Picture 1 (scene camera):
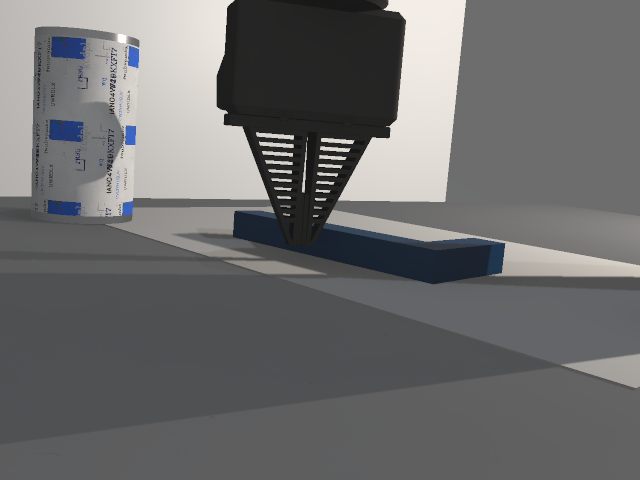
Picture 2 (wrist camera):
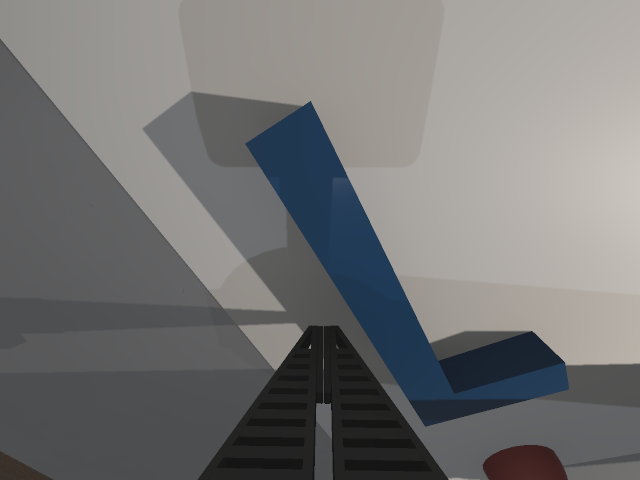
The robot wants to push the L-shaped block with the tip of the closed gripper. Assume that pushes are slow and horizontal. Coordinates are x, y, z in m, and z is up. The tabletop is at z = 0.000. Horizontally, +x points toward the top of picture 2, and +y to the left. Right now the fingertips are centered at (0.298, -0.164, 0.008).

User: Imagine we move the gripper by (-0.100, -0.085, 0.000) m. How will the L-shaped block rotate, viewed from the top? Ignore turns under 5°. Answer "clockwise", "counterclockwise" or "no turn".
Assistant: no turn

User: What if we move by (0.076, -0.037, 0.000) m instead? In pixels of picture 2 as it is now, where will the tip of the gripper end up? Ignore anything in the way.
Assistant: (448, 147)

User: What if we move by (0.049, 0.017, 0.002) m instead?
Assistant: (276, 233)
